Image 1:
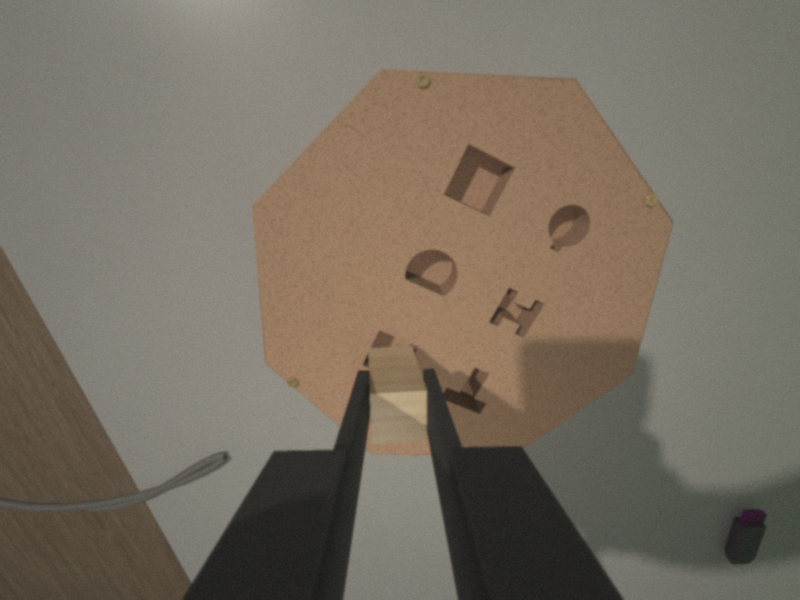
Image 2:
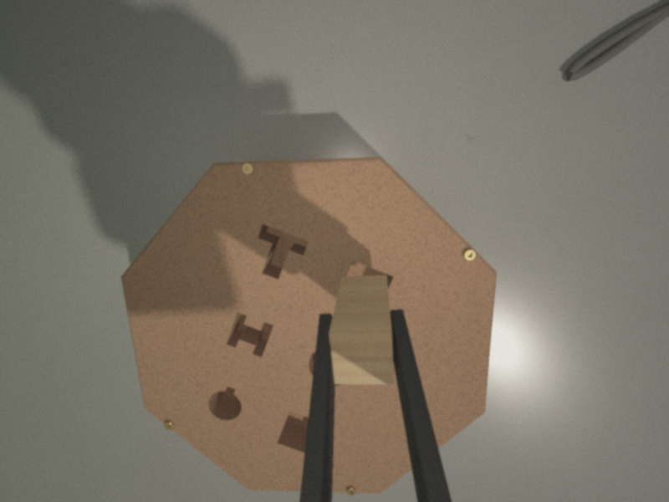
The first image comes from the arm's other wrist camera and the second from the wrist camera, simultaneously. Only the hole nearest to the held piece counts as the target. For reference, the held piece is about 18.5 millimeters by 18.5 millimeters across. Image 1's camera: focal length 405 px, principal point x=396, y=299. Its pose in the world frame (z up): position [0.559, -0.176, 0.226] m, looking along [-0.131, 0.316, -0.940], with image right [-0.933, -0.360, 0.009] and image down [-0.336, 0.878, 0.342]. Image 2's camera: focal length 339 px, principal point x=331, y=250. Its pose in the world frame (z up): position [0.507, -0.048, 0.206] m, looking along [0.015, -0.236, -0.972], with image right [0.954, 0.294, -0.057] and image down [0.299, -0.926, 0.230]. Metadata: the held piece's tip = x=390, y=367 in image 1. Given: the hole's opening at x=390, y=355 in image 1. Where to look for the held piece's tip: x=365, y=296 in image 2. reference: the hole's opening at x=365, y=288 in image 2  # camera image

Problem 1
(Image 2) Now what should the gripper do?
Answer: Tilt the held piece's rear end 4.4° right and 5.9° to the near side, pivoting on its tip. Roll it 25.7° clockwise, as seen from its rear end. Then guide it straight in.
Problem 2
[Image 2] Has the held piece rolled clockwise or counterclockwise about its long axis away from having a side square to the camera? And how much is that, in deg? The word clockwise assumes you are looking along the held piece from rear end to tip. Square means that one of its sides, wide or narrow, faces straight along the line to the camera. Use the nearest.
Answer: 6.3° counterclockwise
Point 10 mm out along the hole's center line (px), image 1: x=389, y=366
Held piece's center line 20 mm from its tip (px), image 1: x=394, y=388
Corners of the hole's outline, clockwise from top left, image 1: x=379, y=330, x=418, y=346, x=400, y=380, x=361, y=365
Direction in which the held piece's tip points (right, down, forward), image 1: [-0.08, -0.24, 0.97]
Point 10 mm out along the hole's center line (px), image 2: x=366, y=296
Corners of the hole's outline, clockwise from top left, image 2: x=352, y=260, x=393, y=276, x=376, y=314, x=337, y=299
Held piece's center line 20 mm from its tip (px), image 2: x=363, y=321
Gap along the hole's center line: 10 mm
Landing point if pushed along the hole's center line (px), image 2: x=364, y=287
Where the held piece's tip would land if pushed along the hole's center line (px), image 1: x=390, y=356
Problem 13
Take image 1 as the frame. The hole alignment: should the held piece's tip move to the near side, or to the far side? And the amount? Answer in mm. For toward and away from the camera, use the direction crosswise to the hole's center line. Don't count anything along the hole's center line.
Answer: 0 mm
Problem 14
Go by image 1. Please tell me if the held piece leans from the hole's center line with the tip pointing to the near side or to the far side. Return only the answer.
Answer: Far side
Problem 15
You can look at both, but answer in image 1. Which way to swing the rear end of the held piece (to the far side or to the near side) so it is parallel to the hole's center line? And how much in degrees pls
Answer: 6.2° to the far side
